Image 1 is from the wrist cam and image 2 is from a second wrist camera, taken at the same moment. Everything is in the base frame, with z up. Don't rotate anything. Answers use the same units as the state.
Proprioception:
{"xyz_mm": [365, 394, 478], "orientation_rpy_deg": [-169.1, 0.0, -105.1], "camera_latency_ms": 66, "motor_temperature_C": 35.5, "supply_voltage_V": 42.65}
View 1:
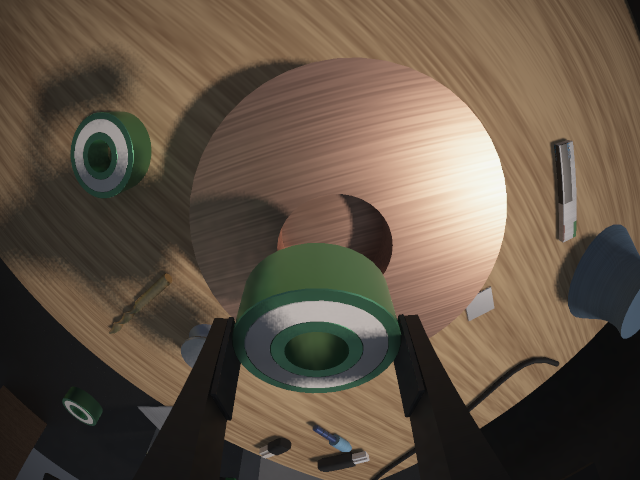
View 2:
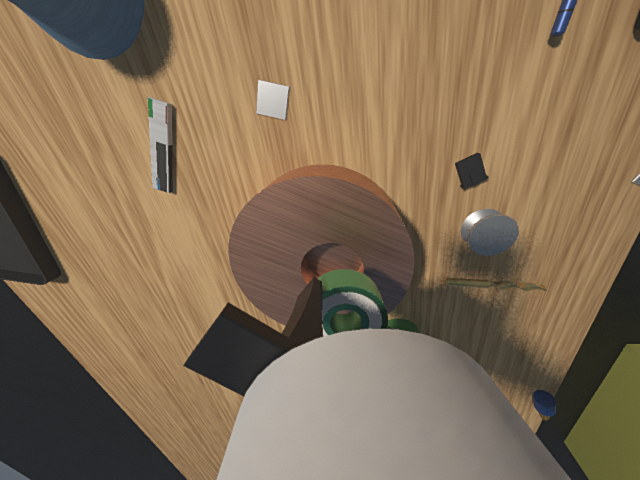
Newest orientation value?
[-169.1, 0.0, -105.1]
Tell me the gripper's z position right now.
478 mm
